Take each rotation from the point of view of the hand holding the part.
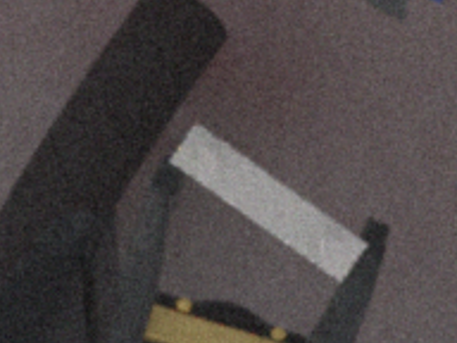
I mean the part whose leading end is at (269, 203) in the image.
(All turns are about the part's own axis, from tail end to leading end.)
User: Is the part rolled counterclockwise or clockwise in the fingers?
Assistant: counterclockwise
